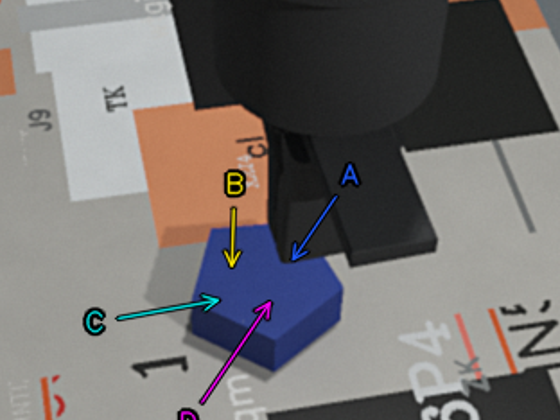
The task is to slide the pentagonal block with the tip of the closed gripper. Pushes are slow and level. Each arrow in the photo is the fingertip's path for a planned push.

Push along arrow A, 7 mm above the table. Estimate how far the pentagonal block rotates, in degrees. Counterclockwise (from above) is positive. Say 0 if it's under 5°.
0
